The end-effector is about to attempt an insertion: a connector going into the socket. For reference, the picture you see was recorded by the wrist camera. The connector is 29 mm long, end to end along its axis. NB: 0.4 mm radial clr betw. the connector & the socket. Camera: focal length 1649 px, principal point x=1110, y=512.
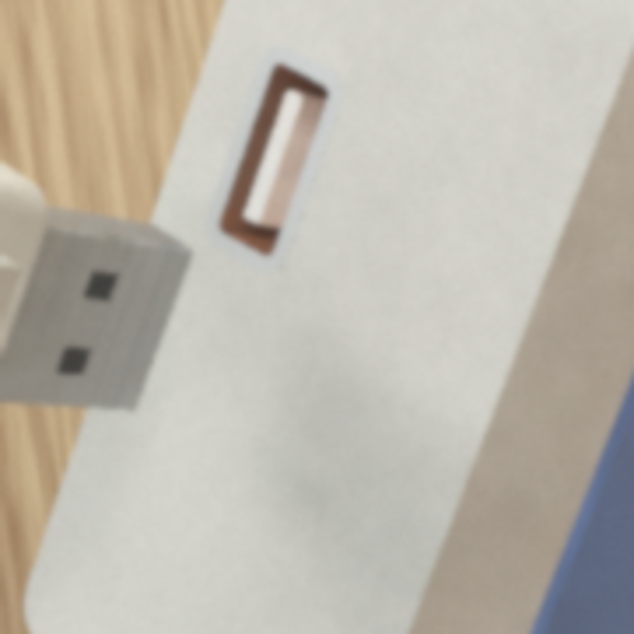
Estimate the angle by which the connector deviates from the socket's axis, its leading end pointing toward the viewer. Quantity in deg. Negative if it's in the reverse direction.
5

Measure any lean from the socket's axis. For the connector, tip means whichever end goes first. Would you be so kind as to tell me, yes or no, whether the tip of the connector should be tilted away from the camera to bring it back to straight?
Yes

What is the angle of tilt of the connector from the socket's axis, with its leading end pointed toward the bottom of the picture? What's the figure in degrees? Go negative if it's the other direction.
2

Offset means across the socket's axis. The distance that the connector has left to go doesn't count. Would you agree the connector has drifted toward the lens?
No

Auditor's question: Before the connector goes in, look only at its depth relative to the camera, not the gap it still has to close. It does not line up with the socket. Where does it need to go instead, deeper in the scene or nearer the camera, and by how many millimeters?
Nearer the camera, 3.1 mm

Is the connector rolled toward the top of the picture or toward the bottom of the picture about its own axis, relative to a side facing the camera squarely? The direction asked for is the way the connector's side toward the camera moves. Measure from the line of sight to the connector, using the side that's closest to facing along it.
Down

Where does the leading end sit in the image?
x=146, y=318

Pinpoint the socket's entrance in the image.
x=273, y=160

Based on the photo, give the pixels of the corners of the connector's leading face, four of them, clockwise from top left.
x=154, y=223, x=197, y=250, x=138, y=412, x=96, y=383

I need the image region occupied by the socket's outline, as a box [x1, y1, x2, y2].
[216, 59, 332, 260]

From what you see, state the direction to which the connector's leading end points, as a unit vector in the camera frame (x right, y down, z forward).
[0.37, 0.00, 0.93]

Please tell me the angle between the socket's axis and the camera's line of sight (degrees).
45°

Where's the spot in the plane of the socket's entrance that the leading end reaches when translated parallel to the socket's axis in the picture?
x=222, y=324

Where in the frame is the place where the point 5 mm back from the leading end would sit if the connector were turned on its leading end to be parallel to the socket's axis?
x=80, y=312
